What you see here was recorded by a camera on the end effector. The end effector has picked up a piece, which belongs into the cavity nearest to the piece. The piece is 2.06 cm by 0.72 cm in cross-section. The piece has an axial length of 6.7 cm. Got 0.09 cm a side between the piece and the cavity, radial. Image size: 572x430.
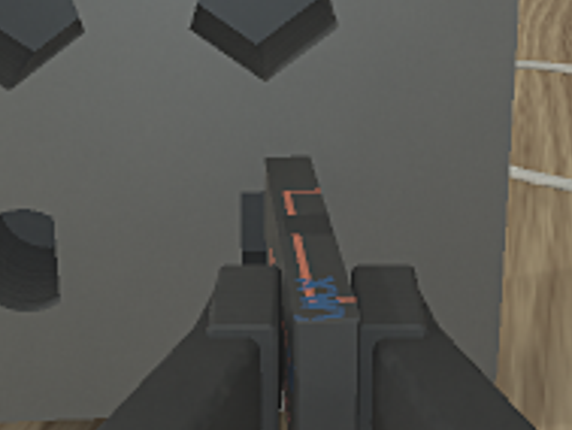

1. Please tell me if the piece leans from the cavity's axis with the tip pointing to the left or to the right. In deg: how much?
0°

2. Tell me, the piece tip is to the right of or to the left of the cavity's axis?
Right

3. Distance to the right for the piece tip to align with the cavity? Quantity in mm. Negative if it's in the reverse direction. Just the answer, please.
-4

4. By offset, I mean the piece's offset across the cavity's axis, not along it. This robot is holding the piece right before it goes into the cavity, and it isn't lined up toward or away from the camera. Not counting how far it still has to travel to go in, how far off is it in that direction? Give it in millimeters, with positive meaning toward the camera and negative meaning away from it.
+9 mm

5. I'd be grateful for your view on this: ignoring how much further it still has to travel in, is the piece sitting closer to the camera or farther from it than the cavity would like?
closer

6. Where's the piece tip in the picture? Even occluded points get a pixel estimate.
[287, 218]

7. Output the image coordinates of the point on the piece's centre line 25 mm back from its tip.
[299, 273]

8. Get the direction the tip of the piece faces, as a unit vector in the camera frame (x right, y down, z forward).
[-0.09, -0.37, 0.92]

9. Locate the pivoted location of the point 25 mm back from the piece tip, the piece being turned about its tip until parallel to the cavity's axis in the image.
[299, 273]

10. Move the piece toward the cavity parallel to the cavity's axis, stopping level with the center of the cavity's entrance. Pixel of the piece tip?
[283, 198]
